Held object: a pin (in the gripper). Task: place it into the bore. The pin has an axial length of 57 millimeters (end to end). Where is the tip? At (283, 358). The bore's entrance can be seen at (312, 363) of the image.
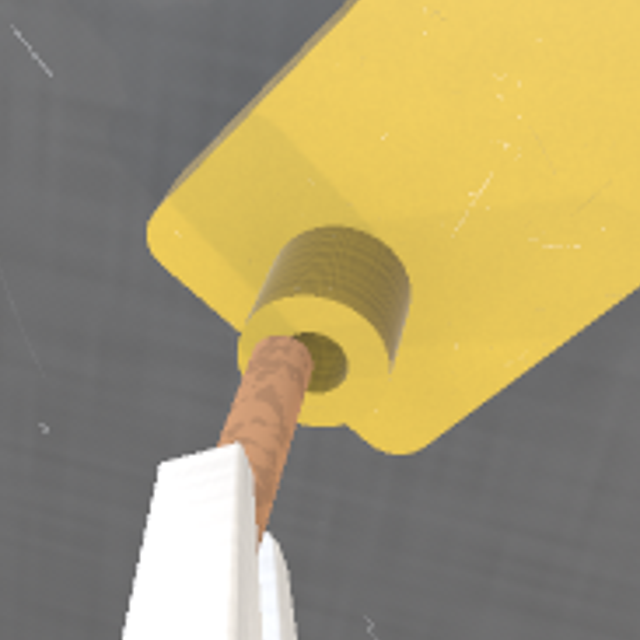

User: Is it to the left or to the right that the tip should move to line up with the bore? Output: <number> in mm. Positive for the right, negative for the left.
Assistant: +4
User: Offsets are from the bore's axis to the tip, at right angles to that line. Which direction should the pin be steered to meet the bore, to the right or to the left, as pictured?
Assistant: It should be steered to the right.
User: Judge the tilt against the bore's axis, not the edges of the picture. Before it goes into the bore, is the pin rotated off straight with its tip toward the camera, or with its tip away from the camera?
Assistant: It's rotated with its tip away from the camera.
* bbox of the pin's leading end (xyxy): [259, 337, 306, 379]
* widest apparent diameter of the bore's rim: 72 px
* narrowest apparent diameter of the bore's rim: 59 px
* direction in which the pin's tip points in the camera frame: [0.20, -0.48, 0.85]
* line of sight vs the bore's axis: 35 degrees
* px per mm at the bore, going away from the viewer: 6.8
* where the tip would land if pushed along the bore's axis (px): (283, 357)
